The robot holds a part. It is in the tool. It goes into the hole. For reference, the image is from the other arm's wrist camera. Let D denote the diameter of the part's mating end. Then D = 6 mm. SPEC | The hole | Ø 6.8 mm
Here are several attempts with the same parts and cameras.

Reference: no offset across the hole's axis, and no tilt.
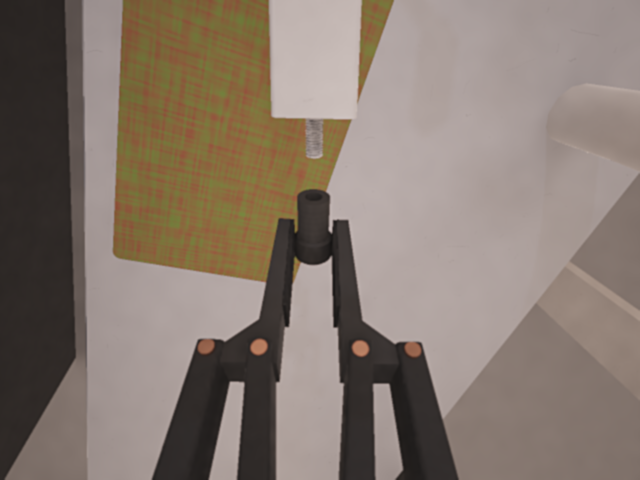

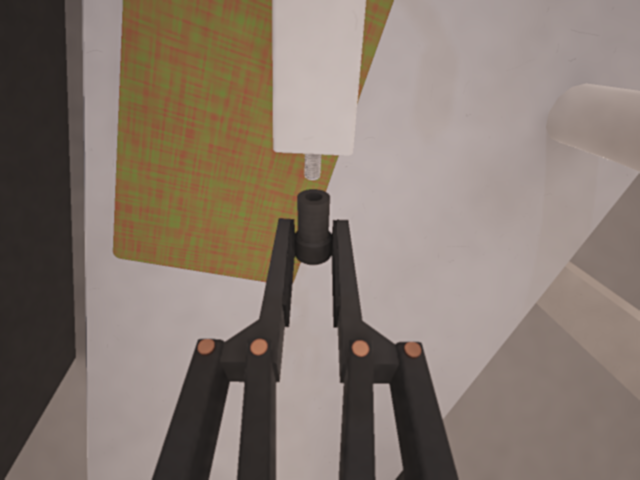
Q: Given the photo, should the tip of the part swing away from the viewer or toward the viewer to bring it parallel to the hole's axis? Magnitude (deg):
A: 8° toward

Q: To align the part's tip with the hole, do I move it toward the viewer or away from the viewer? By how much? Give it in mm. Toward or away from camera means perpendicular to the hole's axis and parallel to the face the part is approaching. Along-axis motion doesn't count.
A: 2 mm toward

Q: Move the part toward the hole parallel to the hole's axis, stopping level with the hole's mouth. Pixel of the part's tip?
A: (312, 193)

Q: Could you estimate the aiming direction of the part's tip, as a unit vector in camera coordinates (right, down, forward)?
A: [-0.05, 0.72, 0.69]

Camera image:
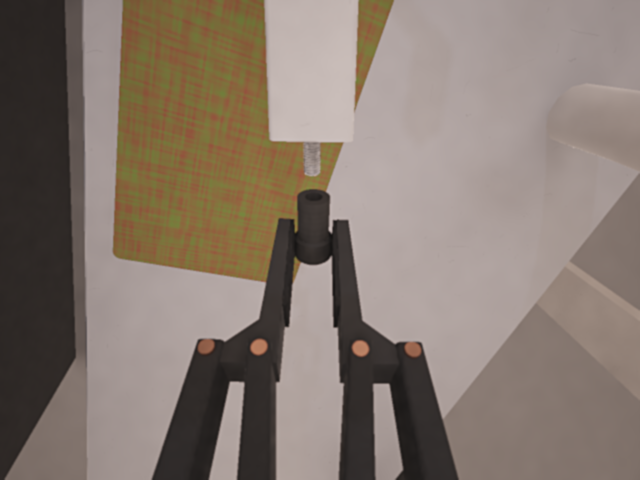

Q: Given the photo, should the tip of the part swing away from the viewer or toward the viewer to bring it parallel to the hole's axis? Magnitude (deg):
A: 2° toward

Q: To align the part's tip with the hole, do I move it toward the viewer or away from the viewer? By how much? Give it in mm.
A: 2 mm away

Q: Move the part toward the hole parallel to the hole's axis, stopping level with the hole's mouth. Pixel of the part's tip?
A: (311, 199)

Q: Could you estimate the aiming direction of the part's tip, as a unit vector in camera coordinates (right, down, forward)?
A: [-0.02, 0.79, 0.62]
